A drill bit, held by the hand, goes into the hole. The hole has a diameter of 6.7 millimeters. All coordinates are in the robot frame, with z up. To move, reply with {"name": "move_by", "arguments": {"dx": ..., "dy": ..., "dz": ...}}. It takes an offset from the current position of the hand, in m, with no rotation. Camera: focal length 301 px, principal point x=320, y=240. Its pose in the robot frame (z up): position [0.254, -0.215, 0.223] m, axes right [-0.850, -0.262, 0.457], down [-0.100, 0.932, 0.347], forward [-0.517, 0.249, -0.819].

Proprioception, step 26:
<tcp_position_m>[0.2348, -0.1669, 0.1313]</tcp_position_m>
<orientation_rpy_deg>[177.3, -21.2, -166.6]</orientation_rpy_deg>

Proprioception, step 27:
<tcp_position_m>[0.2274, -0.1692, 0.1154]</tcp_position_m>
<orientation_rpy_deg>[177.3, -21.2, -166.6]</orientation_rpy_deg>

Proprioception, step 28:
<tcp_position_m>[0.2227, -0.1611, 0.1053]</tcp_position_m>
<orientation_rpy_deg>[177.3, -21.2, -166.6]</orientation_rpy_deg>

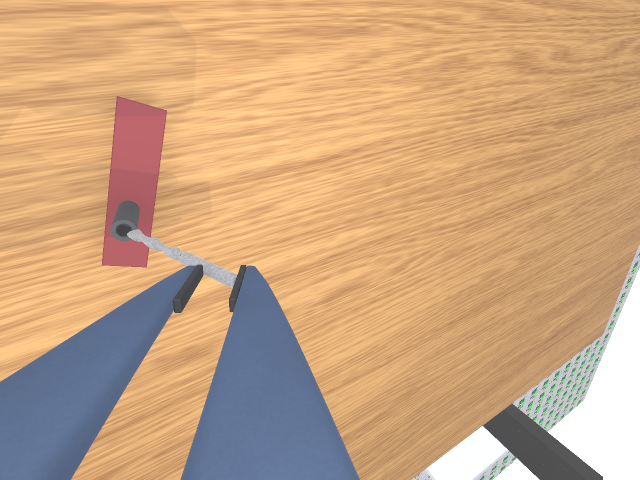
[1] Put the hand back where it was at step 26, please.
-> {"name": "move_by", "arguments": {"dx": 0.0121, "dy": -0.0058, "dz": 0.0260}}

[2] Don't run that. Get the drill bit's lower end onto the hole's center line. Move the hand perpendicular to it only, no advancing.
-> {"name": "move_by", "arguments": {"dx": 0.0038, "dy": 0.0009, "dz": 0.0000}}

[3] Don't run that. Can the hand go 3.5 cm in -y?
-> {"name": "move_by", "arguments": {"dx": 0.0000, "dy": -0.0350, "dz": 0.0000}}
